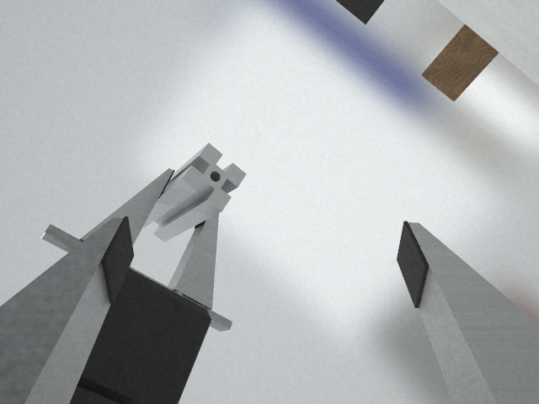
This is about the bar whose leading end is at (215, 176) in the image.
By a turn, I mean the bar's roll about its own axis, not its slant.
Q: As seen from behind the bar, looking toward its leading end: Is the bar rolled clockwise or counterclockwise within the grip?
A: Counterclockwise
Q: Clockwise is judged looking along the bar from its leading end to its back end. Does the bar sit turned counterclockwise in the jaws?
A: No
